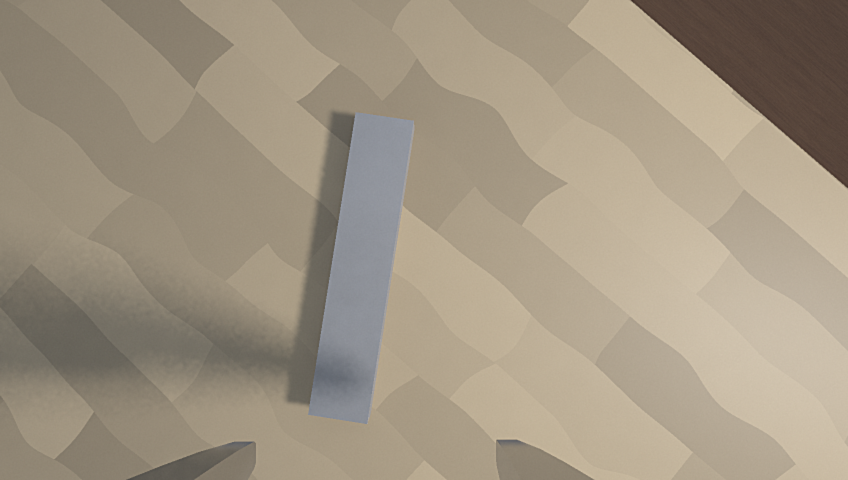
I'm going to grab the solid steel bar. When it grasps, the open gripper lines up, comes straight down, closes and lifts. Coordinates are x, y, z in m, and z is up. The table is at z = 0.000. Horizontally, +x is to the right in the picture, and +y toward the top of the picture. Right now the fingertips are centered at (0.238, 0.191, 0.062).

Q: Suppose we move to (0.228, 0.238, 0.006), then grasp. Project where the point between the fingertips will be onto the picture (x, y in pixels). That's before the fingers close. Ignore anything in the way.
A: (369, 294)

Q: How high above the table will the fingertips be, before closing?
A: 0.006 m

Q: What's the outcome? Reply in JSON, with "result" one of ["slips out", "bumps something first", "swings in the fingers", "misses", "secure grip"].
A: {"result": "secure grip"}

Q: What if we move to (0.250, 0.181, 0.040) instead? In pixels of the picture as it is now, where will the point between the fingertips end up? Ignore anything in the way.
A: (414, 451)

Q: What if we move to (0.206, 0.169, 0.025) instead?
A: (309, 464)

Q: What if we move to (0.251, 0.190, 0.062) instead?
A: (413, 455)

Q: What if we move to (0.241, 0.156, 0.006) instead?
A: (395, 473)

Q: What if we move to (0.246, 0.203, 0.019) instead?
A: (404, 379)

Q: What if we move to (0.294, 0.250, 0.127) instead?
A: (632, 288)

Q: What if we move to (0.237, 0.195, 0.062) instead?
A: (372, 440)
